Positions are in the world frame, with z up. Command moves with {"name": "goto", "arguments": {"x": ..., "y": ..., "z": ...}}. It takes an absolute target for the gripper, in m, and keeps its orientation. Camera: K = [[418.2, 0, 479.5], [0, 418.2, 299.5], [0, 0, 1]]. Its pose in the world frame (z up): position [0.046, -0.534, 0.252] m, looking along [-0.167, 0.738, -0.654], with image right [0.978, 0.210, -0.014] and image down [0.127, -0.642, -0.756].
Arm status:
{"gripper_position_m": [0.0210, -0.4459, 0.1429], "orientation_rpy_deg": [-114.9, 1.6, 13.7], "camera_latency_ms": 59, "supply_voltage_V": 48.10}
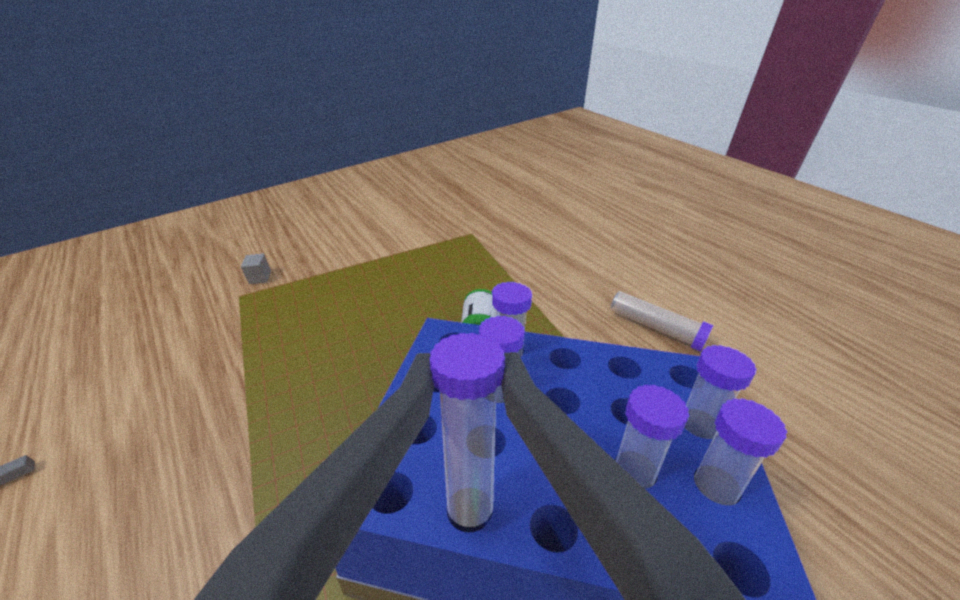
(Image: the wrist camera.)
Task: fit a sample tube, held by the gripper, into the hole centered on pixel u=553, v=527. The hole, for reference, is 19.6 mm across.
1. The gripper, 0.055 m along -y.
{"name": "goto", "arguments": {"x": 0.0210, "y": -0.5009, "z": 0.1429}}
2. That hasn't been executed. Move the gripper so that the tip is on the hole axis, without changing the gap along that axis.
{"name": "goto", "arguments": {"x": 0.0550, "y": -0.4419, "z": 0.1424}}
